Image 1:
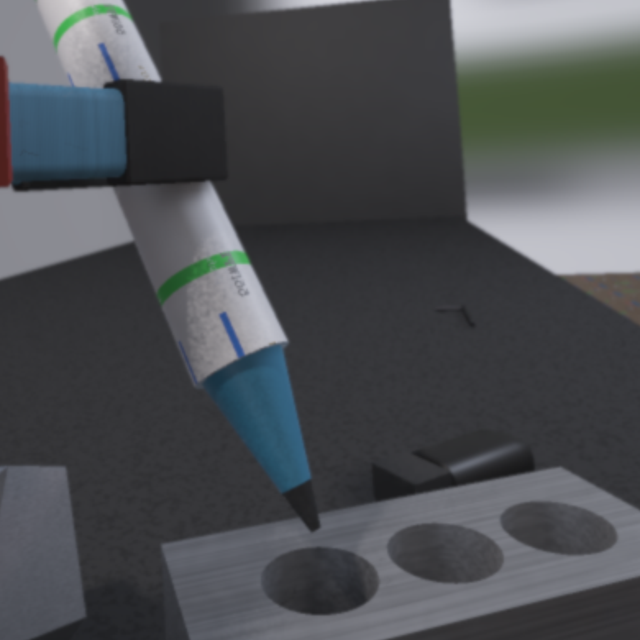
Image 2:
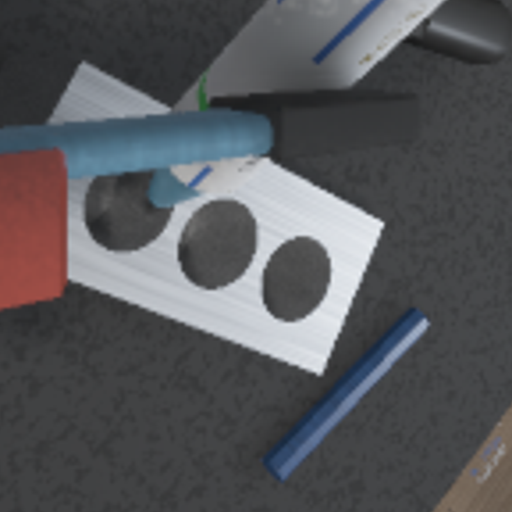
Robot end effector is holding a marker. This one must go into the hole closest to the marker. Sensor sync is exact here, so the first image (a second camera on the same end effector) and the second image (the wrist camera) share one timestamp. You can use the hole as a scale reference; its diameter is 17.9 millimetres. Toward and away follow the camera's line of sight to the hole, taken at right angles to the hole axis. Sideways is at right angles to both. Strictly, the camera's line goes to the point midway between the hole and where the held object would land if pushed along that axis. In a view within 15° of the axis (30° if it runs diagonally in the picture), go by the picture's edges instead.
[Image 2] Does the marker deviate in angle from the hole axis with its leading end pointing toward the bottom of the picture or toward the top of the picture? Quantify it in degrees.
Down, 29°

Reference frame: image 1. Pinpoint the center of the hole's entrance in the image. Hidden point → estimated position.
(319, 578)

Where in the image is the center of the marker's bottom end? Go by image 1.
(316, 530)

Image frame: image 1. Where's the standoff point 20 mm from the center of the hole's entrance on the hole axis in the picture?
(310, 443)

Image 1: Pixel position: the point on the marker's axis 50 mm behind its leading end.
(187, 243)

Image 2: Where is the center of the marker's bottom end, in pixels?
(147, 209)

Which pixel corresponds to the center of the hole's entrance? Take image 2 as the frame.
(130, 203)

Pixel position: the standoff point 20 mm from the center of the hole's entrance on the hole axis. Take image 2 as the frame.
(182, 220)

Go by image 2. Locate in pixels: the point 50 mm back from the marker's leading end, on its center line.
(276, 77)

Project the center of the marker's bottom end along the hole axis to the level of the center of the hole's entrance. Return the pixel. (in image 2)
(130, 203)

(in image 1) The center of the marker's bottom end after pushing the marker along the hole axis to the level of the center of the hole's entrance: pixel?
(319, 578)
